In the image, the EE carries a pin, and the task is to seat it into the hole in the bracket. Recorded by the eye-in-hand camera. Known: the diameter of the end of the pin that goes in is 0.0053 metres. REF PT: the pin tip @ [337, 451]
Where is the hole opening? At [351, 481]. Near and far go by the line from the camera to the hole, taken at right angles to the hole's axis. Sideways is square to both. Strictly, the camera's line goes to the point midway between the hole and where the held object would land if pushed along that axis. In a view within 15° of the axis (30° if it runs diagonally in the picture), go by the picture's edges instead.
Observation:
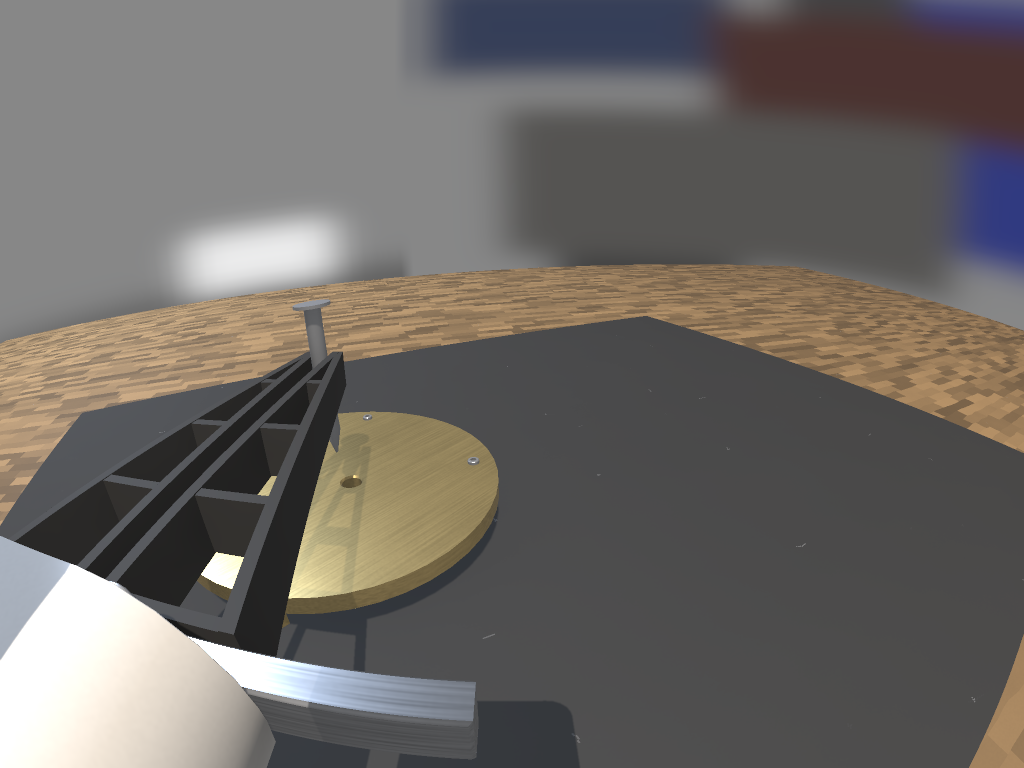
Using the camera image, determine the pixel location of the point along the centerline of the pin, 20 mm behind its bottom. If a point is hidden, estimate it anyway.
[325, 394]

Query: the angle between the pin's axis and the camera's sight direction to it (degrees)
66 degrees

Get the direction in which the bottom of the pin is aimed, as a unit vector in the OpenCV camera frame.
[0.05, 0.94, 0.33]

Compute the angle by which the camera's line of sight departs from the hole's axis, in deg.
60 degrees

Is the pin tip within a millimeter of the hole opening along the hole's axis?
no

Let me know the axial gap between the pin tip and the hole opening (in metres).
0.0148 m

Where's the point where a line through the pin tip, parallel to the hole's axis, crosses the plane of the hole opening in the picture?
[344, 489]

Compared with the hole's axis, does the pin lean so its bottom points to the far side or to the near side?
near side

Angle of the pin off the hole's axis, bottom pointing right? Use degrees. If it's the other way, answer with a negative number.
1

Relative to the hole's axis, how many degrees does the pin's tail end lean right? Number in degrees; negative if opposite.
-1

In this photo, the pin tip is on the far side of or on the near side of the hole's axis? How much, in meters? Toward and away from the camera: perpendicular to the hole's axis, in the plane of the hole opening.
near side, 0.0048 m

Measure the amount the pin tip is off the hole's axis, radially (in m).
0.0057 m
